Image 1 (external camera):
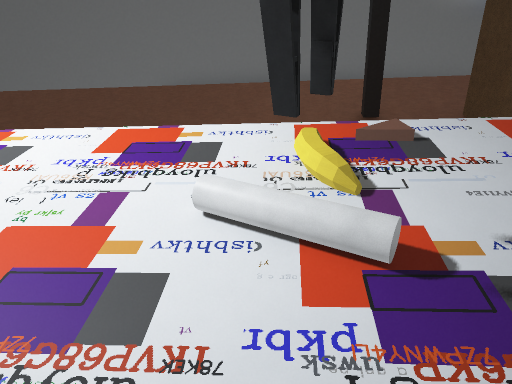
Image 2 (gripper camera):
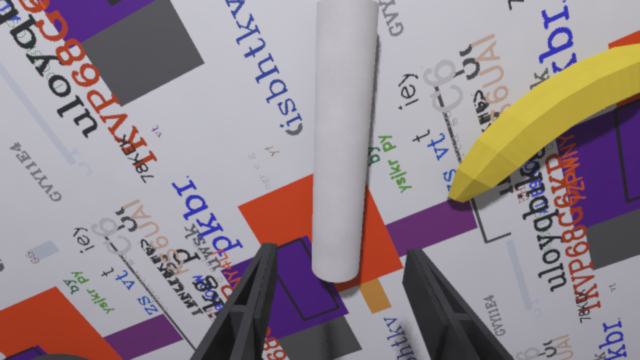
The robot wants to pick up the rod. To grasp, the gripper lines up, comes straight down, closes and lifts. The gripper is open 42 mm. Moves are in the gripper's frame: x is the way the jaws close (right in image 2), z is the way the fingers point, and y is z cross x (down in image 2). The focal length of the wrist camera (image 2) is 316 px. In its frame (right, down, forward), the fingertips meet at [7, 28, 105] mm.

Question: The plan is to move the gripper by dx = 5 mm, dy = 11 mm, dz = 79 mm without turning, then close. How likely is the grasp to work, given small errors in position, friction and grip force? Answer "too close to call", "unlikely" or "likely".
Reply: likely

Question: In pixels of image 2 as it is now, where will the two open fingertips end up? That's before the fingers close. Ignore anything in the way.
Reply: [302, 197] and [375, 200]
